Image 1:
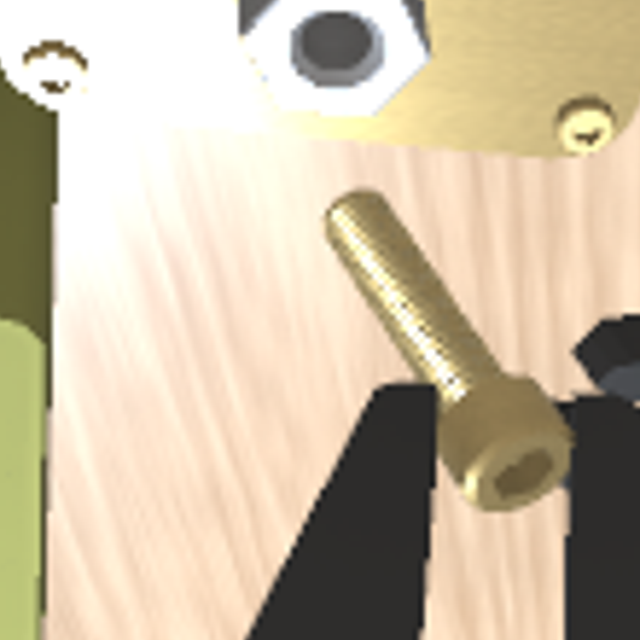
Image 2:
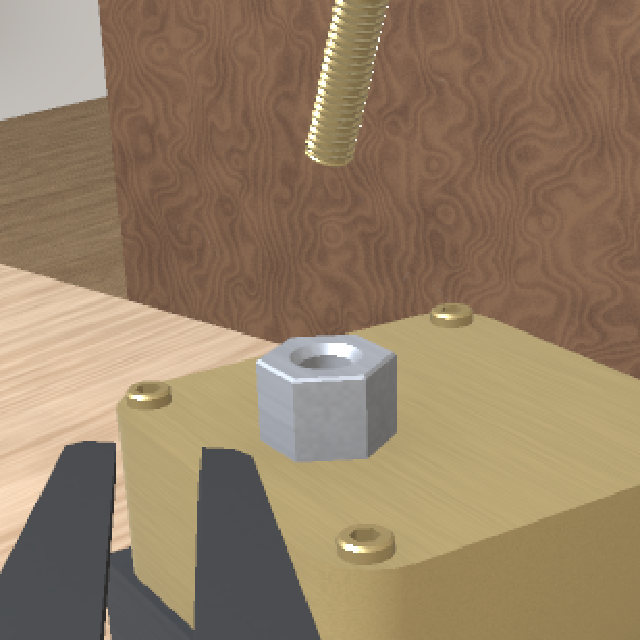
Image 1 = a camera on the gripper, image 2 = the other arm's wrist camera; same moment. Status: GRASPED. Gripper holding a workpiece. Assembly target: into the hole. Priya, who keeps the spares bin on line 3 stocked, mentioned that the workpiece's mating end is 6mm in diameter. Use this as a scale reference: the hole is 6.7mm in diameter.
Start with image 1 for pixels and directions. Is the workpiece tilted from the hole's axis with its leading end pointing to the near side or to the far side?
near side
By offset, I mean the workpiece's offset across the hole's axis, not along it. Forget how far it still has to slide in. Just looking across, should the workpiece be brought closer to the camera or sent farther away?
farther away
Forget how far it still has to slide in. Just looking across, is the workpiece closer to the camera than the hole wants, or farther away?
closer
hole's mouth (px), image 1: (337, 49)
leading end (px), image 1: (353, 215)
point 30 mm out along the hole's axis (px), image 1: (359, 273)
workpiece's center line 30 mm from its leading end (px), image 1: (520, 467)
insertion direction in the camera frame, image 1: [-0.17, -0.75, 0.64]
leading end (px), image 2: (328, 155)
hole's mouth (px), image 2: (325, 355)
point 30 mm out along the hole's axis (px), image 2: (317, 112)
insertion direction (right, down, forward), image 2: [0.05, 0.89, 0.45]
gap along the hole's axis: 24.7 mm
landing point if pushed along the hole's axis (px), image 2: (334, 352)
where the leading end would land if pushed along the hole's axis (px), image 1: (335, 34)
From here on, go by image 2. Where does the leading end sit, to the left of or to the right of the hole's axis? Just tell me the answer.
right
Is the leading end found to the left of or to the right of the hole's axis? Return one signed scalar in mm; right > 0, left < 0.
1.2
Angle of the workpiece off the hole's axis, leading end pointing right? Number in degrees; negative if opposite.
-13
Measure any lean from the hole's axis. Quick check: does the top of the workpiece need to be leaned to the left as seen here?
Yes.
